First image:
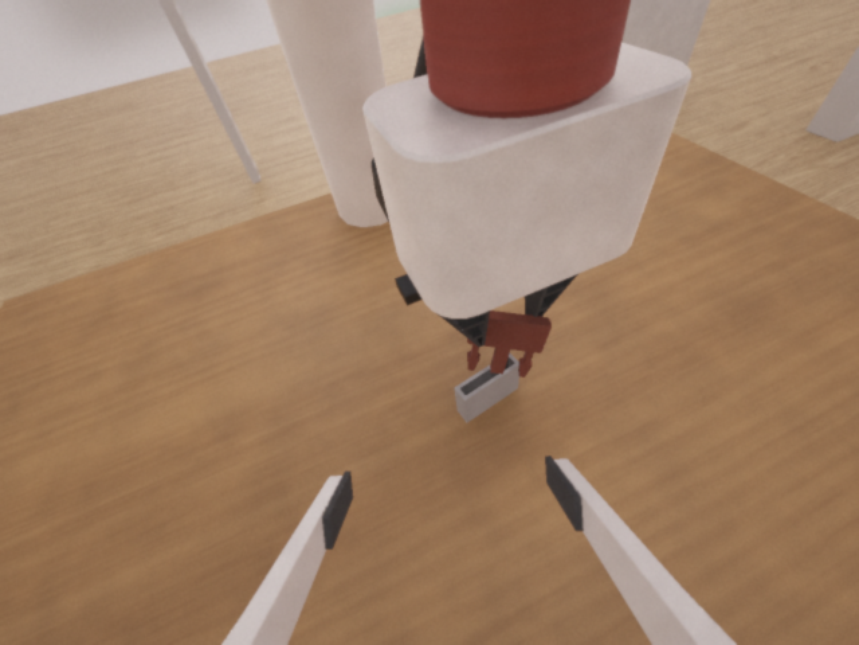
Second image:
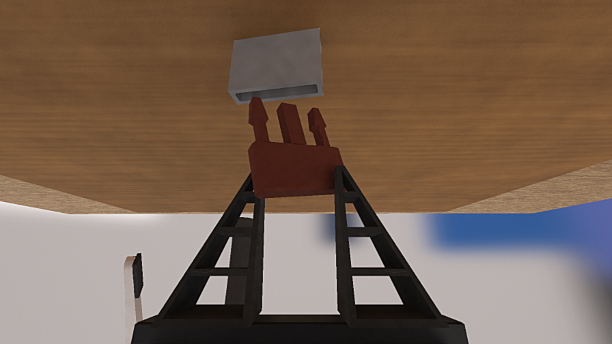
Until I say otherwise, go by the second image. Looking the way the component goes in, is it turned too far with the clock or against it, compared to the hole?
With it
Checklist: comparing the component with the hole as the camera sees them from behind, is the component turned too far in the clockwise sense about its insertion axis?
Yes
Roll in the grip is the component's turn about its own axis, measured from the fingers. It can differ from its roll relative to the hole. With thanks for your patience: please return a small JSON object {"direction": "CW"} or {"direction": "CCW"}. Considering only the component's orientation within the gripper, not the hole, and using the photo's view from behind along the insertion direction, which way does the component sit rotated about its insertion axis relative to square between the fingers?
{"direction": "CW"}
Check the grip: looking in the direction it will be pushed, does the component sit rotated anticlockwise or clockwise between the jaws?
It sits rotated clockwise between the jaws.
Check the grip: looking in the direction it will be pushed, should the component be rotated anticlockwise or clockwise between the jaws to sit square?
It should be rotated anticlockwise between the jaws.
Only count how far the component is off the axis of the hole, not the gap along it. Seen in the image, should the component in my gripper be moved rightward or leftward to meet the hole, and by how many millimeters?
Leftward, 5 mm
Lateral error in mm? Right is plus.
5 mm
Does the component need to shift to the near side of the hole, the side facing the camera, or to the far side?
near
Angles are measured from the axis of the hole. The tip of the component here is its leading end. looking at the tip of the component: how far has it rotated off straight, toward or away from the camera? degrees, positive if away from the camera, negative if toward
+4°
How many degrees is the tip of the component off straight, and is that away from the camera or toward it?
4°, away from the camera
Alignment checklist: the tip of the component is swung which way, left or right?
left
